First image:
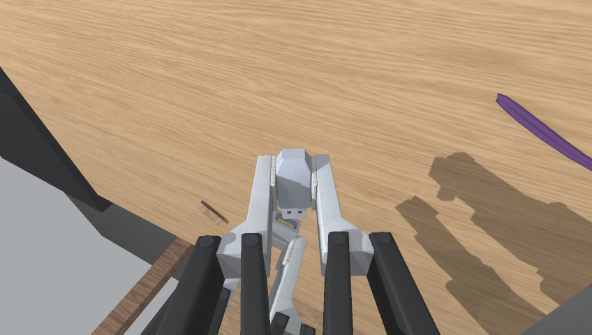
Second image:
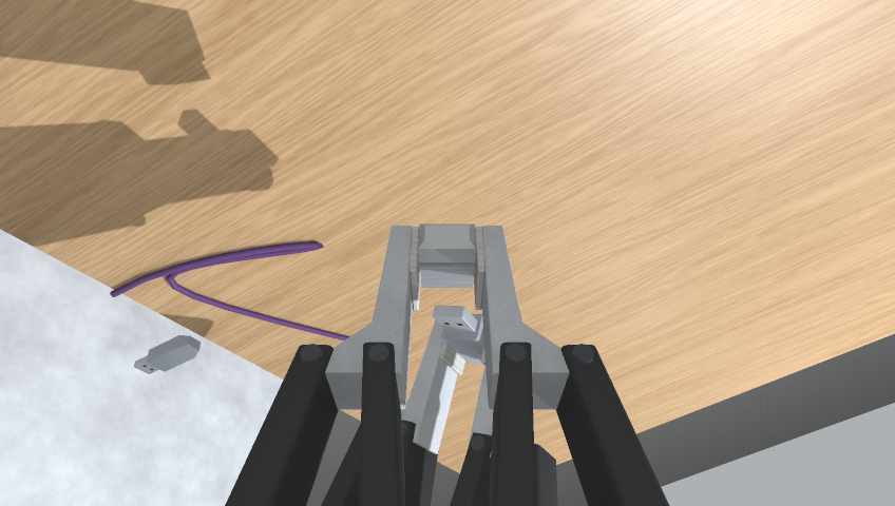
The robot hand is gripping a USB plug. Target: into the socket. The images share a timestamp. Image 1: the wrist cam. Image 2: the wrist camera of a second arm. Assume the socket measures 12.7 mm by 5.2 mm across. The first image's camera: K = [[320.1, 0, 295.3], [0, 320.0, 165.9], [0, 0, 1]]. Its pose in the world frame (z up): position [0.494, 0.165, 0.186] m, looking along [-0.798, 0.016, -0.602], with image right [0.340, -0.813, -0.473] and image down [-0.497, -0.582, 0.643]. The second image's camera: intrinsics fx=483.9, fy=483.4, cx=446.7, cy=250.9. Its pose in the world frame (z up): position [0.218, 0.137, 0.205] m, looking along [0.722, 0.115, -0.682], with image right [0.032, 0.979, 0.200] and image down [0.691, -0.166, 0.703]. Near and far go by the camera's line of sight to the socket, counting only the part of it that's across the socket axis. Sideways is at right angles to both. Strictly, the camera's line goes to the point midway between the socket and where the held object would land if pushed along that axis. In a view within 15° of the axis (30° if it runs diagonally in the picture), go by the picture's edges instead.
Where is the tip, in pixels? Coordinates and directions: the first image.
(294, 215)
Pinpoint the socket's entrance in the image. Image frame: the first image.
(286, 220)
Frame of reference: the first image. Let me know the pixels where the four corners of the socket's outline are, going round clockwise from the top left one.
(277, 212), (298, 222), (295, 229), (275, 219)
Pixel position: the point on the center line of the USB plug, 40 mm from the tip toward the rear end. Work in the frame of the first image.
(293, 157)
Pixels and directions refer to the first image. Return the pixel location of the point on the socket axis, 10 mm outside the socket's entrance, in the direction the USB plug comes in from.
(294, 211)
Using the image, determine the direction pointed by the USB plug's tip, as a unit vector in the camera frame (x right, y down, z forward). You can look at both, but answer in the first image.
[0.01, 0.71, 0.70]
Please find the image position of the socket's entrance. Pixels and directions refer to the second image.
(447, 276)
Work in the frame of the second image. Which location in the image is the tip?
(448, 311)
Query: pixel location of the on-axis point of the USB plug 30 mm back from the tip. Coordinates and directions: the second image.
(480, 345)
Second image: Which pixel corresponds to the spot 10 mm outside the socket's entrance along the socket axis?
(447, 291)
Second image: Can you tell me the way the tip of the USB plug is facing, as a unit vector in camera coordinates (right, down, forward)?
[-0.42, -0.54, -0.73]
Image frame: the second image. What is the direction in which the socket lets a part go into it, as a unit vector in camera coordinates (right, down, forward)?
[0.00, -0.57, -0.82]
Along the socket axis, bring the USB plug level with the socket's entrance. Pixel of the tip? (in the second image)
(448, 290)
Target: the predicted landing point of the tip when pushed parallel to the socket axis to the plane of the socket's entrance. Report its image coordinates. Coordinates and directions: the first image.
(283, 228)
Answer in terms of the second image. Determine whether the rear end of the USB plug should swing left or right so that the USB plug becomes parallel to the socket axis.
Left
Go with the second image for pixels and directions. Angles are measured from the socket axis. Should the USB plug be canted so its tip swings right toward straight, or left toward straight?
Right
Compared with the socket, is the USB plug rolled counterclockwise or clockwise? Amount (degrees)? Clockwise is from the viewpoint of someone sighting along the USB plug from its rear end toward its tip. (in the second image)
Counterclockwise, 15°
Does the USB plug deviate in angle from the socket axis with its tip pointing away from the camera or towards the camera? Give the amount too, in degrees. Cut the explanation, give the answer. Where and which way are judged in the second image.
Away, 2°
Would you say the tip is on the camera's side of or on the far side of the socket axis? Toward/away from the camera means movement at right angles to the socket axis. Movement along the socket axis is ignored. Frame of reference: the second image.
Camera's side
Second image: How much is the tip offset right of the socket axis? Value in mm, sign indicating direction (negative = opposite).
+0.3
